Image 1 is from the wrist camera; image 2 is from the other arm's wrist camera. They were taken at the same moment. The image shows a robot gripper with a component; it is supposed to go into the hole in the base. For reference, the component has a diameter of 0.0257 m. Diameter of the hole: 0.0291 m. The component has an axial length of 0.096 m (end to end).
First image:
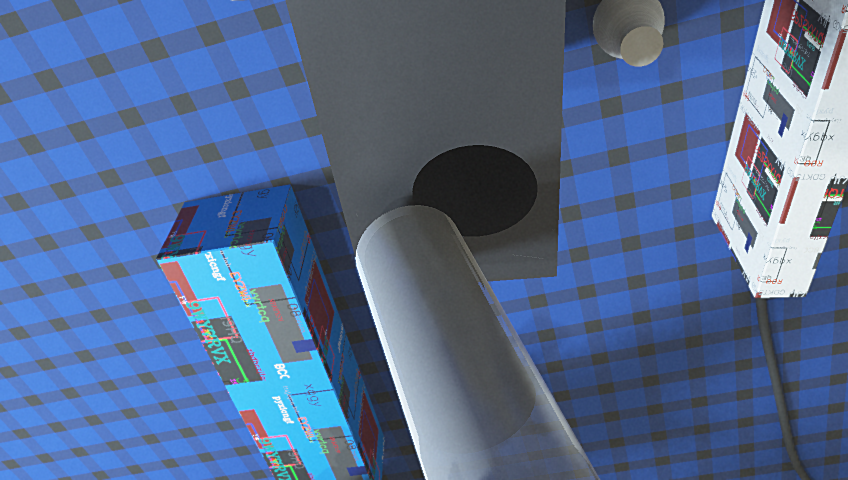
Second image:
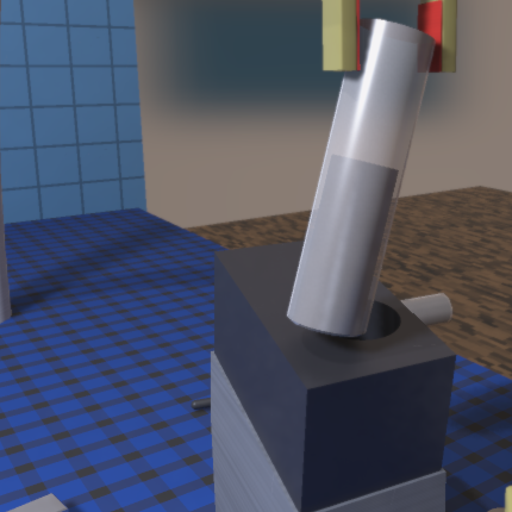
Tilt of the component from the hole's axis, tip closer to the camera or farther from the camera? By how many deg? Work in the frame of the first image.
Farther, 13.1°

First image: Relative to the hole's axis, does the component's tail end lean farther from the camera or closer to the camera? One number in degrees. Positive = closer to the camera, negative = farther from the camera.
13.1

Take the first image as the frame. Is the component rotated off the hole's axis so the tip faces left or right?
Left

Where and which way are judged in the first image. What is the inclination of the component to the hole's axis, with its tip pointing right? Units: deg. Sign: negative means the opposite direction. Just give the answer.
-15.2

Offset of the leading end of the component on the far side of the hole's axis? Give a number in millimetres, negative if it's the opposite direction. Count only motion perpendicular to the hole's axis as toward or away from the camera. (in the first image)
11.9
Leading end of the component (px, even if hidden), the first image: (407,249)
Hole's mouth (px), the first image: (474,193)
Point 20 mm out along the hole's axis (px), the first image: (479,257)
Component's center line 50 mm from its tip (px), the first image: (472,397)
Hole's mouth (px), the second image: (359,318)
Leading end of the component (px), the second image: (326,325)
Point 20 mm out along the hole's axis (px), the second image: (363,265)
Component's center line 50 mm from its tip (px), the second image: (362,173)
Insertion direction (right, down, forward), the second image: [-0.10, 0.94, 0.34]
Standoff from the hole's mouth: 6.3 mm
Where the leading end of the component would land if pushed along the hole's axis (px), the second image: (325,342)
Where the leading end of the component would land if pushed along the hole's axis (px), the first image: (408,230)

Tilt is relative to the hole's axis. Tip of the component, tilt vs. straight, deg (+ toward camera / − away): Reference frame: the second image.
17.7°

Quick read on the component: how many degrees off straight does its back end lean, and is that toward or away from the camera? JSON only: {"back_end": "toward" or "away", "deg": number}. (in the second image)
{"back_end": "away", "deg": 17.7}
